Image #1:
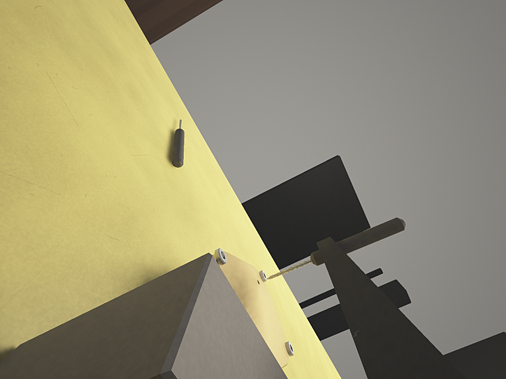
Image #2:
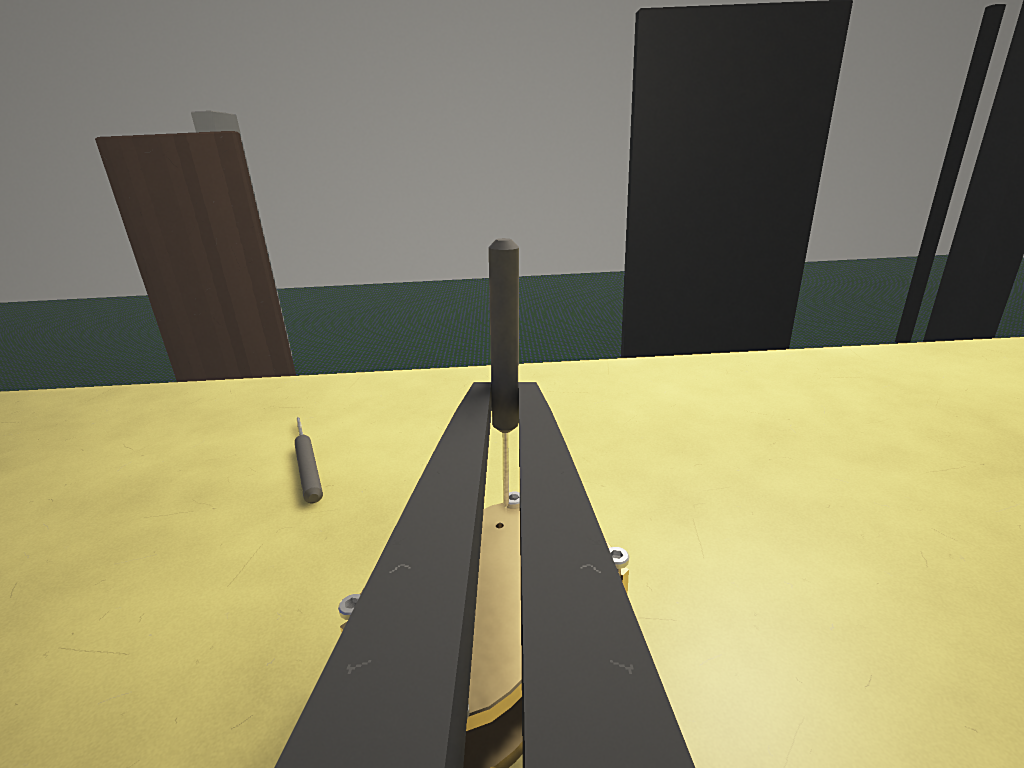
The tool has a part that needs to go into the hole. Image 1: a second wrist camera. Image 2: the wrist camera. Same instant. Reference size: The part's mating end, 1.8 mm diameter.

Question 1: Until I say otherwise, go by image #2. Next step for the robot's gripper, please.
Tilt the part's back end 2° left, pivoting on its leading end. Shift the part 2.3 mm left and 2.8 mm toward the camera. Then push it straight in.
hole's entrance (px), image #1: [258, 282]
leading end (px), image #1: [266, 279]
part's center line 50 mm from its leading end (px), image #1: [350, 244]
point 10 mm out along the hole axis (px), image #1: [274, 274]
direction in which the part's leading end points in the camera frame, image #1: [-0.90, 0.41, 0.11]
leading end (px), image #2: [506, 508]
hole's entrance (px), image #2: [499, 525]
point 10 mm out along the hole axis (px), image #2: [497, 498]
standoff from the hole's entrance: 3.8 mm
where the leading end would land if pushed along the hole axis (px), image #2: [506, 519]
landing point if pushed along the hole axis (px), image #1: [260, 282]
